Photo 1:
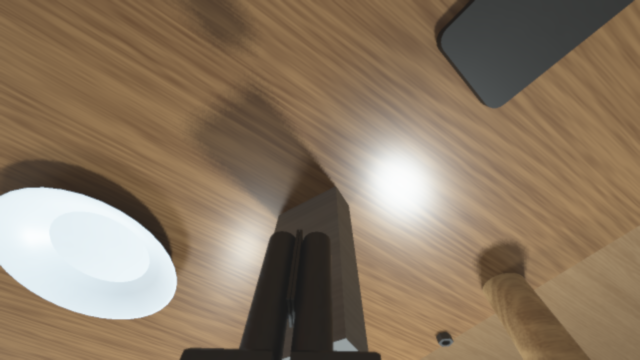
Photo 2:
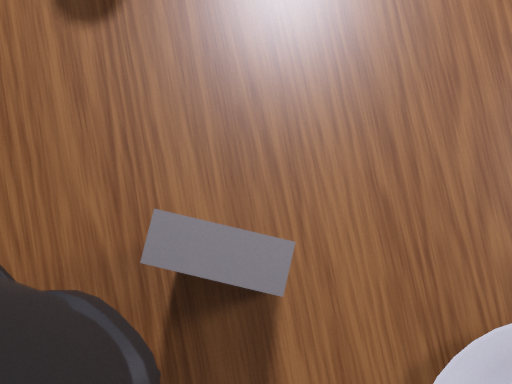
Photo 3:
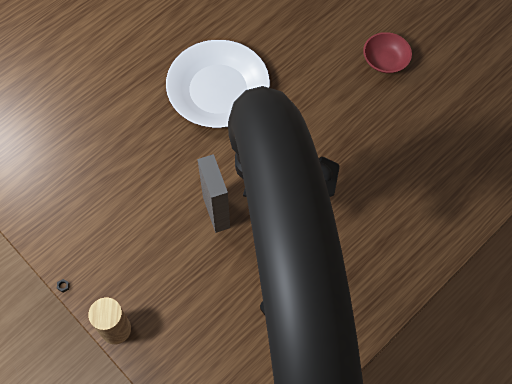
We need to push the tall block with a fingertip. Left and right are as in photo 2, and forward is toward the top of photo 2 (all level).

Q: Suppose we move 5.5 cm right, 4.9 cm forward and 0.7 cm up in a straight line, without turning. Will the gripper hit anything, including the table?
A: Yes.
